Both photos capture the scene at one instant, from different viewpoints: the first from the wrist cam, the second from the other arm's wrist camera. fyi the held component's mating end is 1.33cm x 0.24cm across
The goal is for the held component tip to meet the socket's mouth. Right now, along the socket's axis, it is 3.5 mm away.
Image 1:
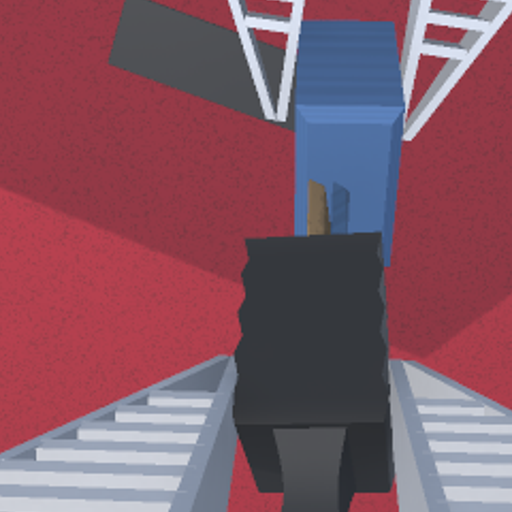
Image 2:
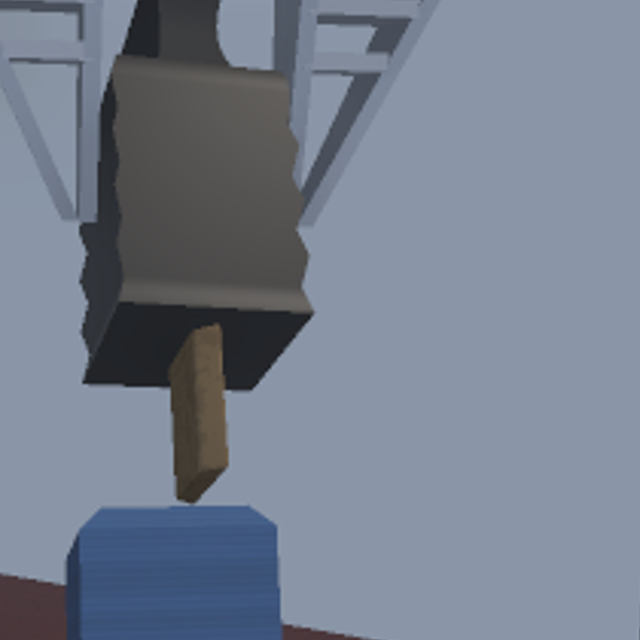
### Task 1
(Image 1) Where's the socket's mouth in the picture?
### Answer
[340, 215]
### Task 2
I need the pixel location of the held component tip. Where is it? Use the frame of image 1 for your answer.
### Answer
[320, 206]
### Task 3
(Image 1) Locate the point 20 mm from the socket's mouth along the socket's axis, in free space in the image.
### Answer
[342, 305]
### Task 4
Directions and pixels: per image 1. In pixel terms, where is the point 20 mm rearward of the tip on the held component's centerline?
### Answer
[319, 313]
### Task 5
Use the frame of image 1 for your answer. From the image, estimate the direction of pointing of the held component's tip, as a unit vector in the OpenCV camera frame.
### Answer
[0.05, -0.73, 0.68]
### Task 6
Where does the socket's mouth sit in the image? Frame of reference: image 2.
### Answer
[161, 528]
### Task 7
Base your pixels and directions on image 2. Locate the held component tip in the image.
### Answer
[198, 486]
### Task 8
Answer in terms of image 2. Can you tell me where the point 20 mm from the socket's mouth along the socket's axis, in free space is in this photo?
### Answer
[155, 333]
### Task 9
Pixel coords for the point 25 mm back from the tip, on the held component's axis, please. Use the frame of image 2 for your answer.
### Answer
[186, 254]
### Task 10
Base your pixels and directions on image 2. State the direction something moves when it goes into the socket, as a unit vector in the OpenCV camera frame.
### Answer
[0.03, 0.98, -0.18]
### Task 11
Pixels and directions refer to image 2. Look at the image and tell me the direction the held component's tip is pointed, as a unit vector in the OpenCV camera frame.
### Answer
[0.05, 0.94, -0.33]
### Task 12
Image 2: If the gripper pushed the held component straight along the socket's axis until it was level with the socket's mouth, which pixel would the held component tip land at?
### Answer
[200, 522]
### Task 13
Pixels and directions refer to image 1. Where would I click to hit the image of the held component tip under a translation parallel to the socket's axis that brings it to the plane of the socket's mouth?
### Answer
[320, 192]
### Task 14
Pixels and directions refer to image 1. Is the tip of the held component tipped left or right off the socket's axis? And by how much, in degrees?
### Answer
0.7° right
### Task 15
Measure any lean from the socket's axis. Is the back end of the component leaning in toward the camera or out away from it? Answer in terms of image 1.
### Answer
away
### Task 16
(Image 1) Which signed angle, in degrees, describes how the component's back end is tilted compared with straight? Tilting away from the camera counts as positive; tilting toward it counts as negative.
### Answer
+8.7°
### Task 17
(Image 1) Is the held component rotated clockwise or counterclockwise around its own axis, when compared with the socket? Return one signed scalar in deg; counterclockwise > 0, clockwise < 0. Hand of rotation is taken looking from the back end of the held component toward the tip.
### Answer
6.8
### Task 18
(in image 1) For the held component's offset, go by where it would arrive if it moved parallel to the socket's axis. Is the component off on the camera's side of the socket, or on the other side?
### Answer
the camera's side
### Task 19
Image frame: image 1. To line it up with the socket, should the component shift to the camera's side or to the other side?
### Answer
the other side
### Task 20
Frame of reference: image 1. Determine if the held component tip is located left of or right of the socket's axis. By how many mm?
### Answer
3.1 mm left
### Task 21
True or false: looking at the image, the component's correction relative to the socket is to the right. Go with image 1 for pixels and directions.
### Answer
True
